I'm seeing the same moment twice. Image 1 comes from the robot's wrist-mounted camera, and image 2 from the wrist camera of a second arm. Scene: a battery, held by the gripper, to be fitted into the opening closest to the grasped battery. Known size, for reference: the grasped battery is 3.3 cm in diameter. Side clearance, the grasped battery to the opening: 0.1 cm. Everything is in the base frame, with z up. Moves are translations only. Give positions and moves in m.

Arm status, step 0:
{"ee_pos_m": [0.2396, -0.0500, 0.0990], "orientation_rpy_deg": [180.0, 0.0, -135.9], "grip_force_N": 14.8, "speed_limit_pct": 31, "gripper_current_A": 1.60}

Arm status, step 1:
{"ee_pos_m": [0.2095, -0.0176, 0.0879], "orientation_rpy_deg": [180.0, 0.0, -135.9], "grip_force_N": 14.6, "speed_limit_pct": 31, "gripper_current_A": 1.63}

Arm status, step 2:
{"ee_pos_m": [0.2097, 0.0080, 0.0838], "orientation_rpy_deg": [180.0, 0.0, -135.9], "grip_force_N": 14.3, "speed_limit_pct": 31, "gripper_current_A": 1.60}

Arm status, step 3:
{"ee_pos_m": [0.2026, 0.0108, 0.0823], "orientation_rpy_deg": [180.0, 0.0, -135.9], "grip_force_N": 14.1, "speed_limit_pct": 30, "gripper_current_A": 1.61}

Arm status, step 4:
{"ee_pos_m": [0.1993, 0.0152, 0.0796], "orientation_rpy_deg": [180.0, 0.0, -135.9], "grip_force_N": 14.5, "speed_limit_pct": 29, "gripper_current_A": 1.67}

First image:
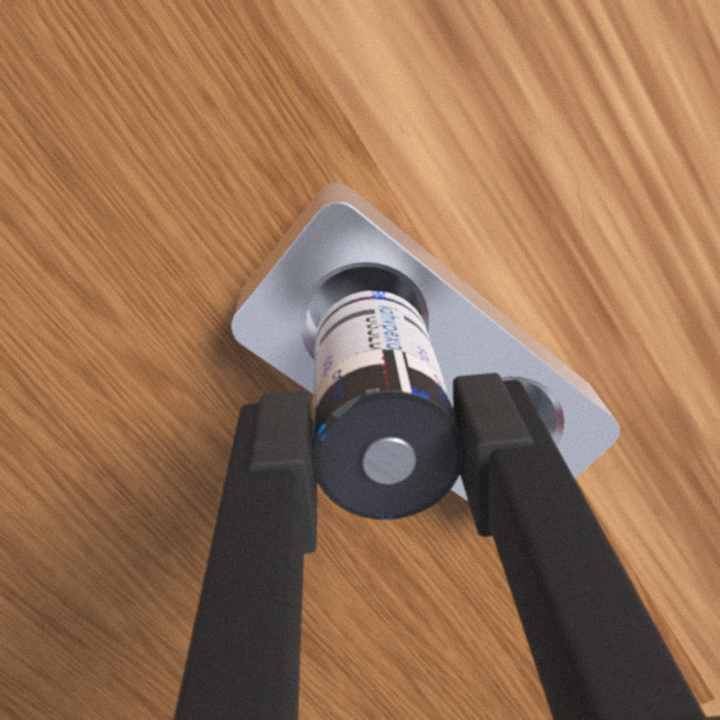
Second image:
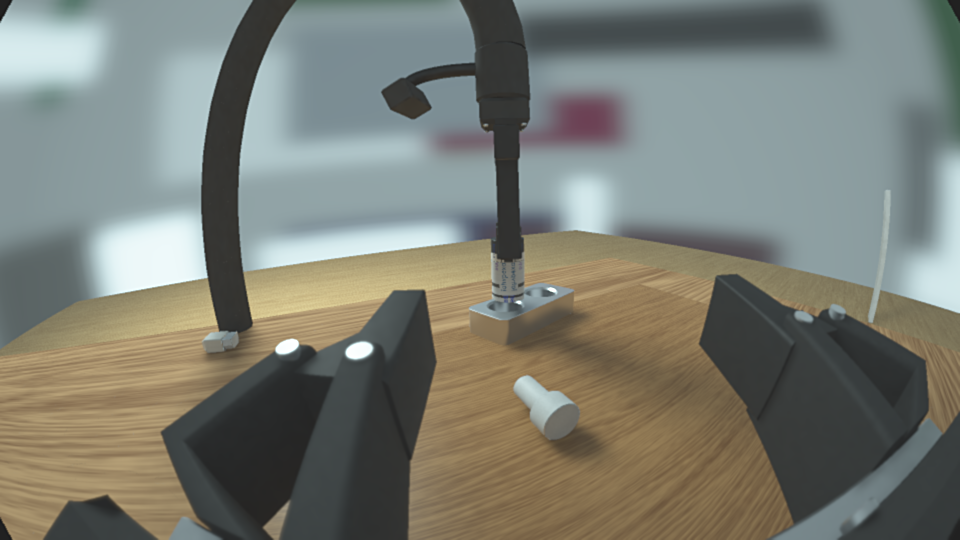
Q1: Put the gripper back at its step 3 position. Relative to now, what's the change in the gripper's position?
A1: [0.0033, -0.0044, 0.0027]
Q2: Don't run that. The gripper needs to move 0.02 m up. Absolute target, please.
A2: [0.1993, 0.0152, 0.0996]
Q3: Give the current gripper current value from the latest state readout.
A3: 1.67 A
